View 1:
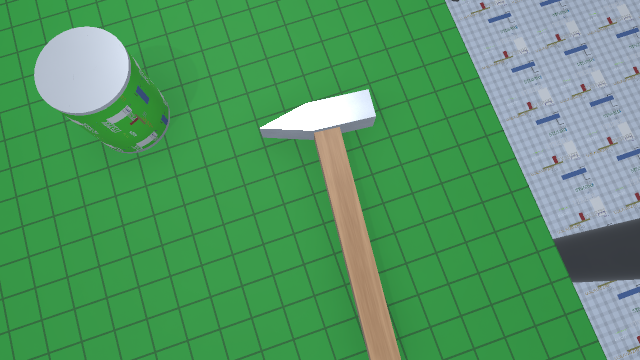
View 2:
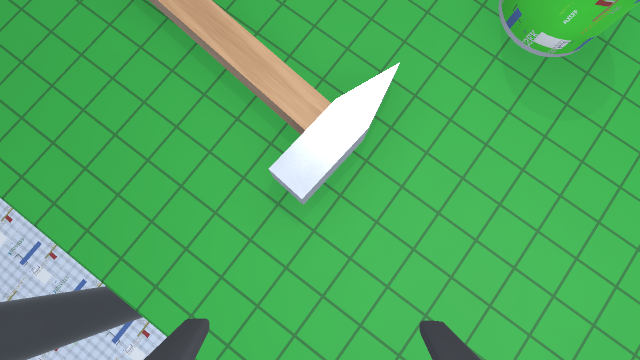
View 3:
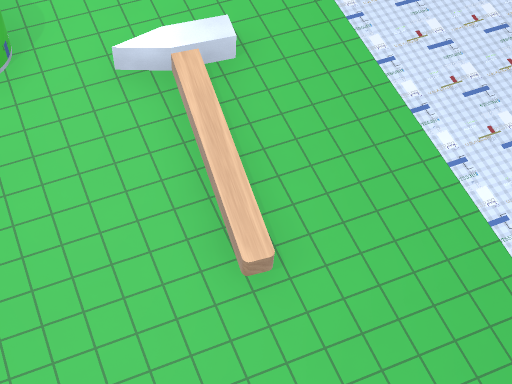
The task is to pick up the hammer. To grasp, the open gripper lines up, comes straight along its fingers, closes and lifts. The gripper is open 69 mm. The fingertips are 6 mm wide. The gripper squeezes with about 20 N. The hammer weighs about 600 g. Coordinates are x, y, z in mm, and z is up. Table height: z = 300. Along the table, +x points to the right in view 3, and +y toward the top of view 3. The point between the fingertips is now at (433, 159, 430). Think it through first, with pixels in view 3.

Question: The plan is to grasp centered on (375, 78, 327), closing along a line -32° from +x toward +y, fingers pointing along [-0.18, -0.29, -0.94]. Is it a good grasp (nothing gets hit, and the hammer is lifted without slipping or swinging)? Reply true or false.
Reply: Open fingertips: (154, 21) and (217, 52)
Their height above the table: 27 mm
Way in: clear.
The fingers overlap it by 3 mm from their tips.
They meet a corner or a slope.
That's too steep for friction to hold.
Answer: false
